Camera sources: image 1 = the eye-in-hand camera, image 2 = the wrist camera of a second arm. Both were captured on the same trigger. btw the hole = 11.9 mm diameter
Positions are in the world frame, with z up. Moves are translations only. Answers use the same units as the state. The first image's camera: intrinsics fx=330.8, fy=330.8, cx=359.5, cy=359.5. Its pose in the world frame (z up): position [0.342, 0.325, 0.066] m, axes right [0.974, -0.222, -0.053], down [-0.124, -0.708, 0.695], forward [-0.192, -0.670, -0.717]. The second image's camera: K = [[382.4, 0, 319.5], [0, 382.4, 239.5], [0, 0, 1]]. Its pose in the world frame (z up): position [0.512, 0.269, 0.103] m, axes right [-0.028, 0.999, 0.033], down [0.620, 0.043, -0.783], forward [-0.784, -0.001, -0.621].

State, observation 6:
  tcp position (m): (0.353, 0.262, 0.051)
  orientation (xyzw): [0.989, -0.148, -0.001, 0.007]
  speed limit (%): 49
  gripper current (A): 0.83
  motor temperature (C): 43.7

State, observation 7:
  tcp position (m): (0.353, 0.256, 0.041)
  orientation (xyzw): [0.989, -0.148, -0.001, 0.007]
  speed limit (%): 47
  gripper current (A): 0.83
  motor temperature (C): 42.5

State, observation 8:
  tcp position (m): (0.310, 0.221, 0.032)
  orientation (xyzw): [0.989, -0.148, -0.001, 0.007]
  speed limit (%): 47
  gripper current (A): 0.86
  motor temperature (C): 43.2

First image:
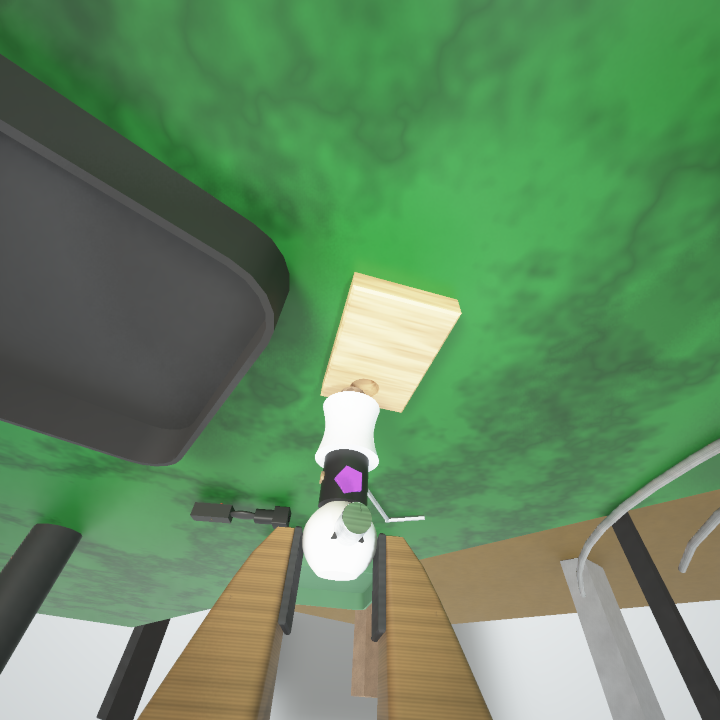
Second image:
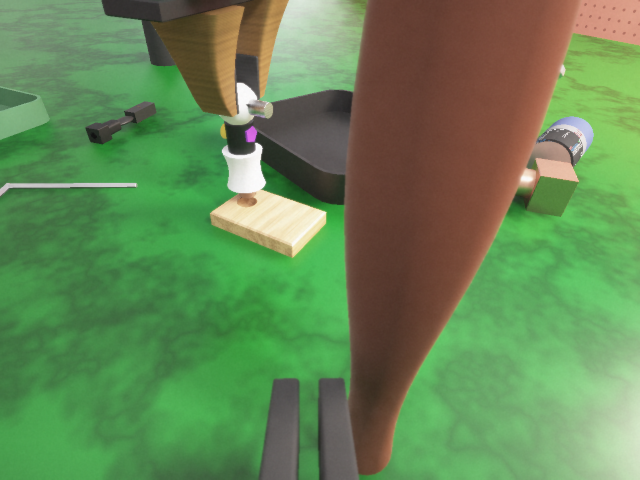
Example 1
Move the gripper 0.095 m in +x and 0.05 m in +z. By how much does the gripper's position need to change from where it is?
(0.095, 0.000, 0.050)

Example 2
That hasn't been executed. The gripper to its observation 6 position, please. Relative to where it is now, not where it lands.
(0.043, 0.041, 0.019)

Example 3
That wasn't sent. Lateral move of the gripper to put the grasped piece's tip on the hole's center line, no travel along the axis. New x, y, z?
(0.315, 0.221, 0.032)
